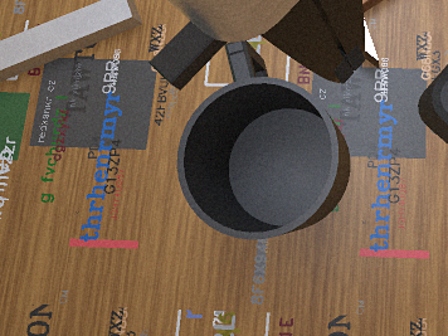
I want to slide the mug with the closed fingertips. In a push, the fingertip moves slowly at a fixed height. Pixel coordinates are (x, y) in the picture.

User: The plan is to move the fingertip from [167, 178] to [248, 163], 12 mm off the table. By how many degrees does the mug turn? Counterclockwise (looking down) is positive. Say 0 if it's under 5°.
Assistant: 0
